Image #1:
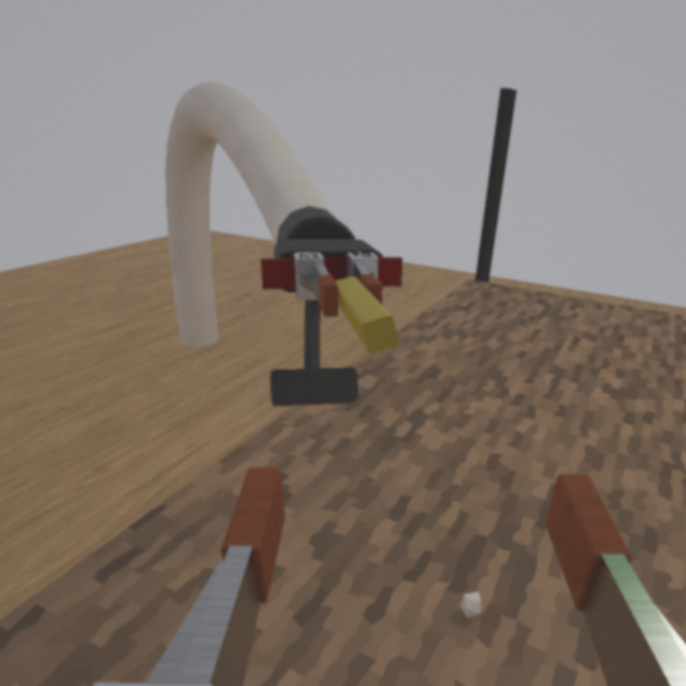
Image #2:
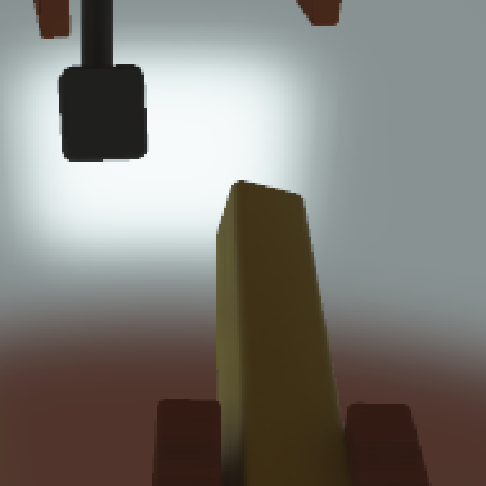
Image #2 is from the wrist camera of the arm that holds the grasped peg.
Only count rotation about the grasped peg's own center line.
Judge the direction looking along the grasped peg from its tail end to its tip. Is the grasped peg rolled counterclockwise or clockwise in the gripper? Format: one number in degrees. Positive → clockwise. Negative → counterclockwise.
14
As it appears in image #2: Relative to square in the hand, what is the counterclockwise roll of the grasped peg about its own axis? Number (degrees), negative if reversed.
-14
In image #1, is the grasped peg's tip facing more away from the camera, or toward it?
toward
